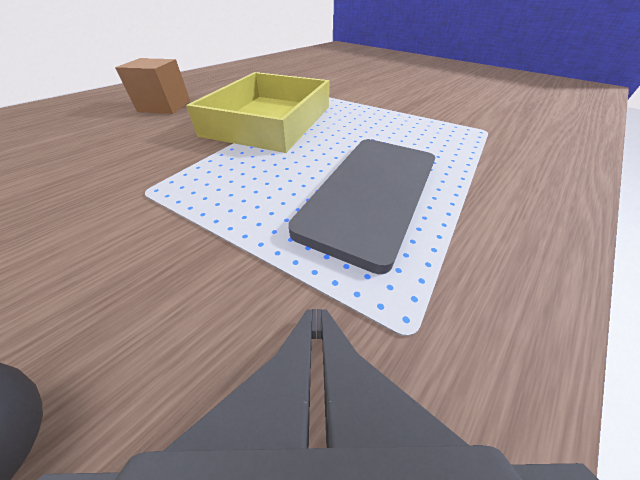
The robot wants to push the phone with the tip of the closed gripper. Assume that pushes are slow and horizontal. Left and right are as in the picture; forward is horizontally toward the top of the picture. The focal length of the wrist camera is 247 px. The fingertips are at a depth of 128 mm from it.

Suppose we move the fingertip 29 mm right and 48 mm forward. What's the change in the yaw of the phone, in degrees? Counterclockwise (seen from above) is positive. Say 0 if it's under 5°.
0
